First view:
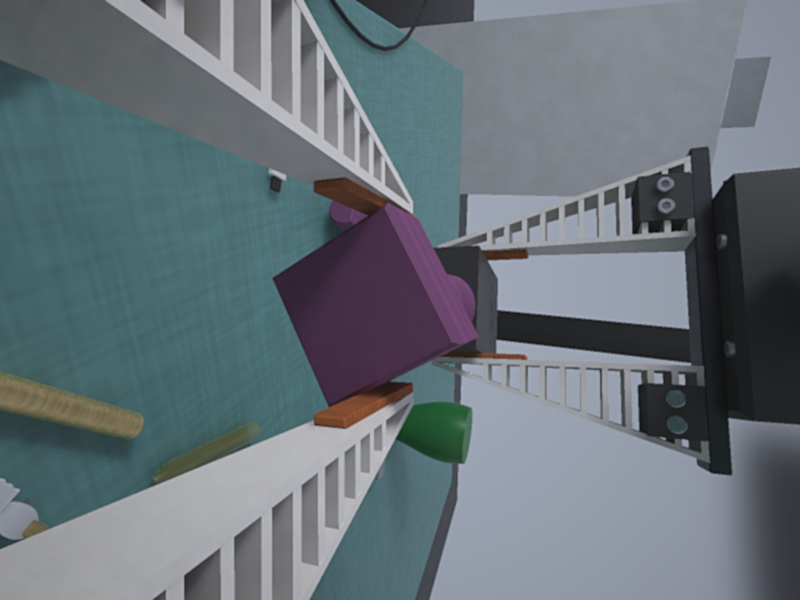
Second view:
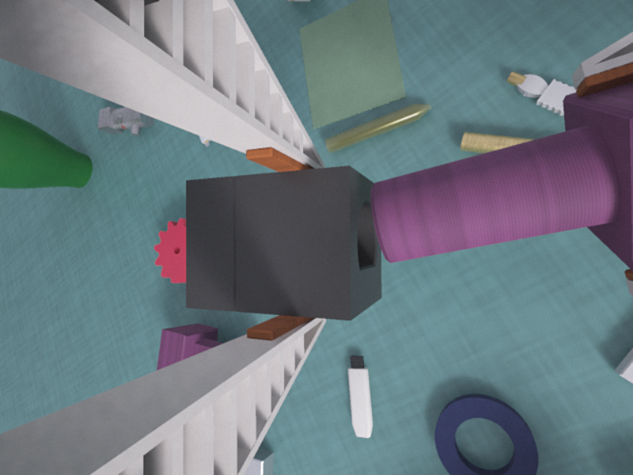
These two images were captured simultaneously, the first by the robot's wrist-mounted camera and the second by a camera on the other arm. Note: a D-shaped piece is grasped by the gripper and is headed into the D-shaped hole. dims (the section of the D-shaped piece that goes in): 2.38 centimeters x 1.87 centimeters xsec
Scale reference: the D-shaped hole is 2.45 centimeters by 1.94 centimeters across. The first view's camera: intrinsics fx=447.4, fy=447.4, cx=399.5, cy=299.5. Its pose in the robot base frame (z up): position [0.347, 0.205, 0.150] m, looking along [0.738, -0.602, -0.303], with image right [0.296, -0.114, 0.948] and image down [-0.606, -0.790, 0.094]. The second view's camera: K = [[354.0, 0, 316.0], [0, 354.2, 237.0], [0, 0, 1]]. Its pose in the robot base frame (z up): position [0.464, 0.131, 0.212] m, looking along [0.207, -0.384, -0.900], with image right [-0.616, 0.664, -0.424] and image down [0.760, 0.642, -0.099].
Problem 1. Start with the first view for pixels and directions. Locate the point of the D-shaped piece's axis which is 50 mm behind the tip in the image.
(393, 307)
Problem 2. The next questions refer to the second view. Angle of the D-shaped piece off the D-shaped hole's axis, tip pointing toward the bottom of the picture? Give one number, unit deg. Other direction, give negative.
11
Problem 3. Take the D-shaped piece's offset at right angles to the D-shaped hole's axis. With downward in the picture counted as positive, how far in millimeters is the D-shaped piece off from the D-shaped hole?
-5.0 mm
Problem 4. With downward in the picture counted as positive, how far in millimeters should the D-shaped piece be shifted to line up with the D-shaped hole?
+5.0 mm
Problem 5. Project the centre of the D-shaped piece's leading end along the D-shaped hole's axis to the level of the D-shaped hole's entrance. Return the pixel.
(361, 225)
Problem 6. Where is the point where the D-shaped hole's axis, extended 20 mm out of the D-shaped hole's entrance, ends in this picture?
(437, 242)
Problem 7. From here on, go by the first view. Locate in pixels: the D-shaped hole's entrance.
(426, 296)
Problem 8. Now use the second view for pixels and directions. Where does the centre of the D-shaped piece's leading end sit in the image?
(382, 225)
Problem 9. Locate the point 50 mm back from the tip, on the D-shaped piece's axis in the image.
(597, 177)
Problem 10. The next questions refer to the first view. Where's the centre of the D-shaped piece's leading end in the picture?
(443, 305)
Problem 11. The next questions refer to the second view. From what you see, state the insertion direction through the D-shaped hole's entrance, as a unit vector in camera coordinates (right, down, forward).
[-0.93, 0.01, 0.37]
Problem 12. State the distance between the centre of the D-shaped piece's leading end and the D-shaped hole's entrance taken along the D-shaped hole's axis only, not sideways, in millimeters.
5.9 mm
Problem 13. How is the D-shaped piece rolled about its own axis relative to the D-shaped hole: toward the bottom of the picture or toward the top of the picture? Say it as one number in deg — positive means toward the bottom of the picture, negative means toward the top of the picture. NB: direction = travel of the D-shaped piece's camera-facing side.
27
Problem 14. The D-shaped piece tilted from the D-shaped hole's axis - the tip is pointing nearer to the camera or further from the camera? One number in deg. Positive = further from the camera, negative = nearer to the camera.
-1
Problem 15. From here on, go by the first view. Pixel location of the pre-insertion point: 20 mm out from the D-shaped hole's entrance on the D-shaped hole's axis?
(410, 284)
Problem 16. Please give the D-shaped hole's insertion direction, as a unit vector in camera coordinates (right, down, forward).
[0.34, 0.20, 0.92]
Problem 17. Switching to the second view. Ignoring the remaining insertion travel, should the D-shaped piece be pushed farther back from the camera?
Yes.
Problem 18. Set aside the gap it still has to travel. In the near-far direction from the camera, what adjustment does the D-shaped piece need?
Move it farther from the camera.
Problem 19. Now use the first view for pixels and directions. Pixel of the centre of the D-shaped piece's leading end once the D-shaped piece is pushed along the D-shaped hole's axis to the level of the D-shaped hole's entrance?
(447, 308)
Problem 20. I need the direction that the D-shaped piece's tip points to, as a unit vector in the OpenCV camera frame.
[0.35, 0.00, 0.93]
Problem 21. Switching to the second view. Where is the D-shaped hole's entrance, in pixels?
(368, 242)
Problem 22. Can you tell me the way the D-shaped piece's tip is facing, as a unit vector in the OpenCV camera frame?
[-0.91, 0.21, 0.35]
